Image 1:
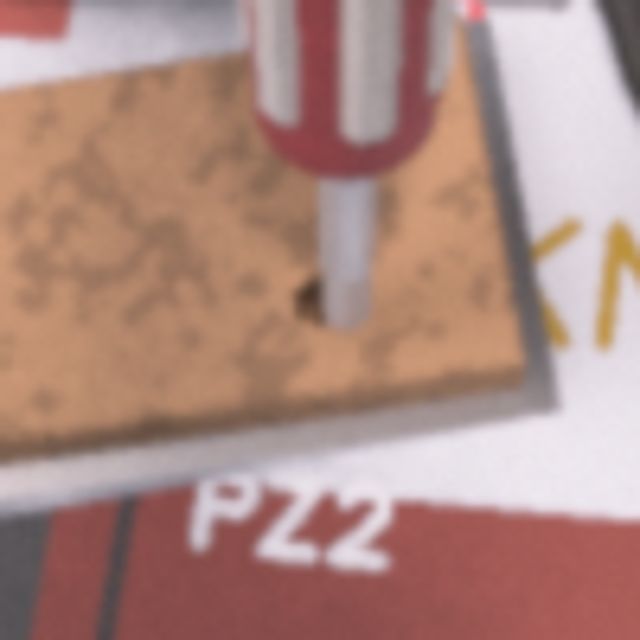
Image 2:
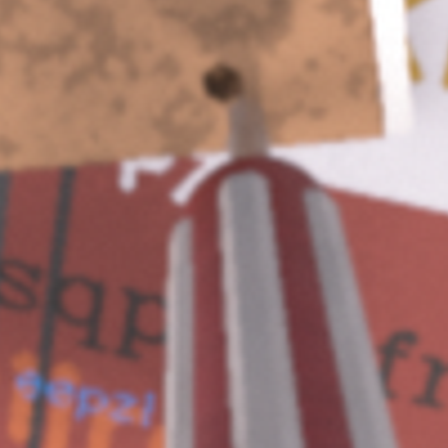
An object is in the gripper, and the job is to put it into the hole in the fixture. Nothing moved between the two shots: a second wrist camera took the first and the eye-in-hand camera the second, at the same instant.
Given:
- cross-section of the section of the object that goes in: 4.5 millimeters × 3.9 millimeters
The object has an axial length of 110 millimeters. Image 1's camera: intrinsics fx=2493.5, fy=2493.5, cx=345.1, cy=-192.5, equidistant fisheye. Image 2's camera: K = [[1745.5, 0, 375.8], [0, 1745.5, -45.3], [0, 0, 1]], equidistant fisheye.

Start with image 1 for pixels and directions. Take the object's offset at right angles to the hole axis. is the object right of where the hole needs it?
yes
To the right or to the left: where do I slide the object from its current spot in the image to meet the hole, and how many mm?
To the left, 2 mm
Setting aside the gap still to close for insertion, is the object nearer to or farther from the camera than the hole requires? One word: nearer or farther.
nearer
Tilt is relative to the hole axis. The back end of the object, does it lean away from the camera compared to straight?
Yes
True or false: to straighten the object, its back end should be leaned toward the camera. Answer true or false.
true
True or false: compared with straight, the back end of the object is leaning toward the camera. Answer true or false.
false
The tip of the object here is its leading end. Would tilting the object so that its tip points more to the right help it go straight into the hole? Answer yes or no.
yes
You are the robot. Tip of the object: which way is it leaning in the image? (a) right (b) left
b
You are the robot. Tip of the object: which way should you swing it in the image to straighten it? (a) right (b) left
a
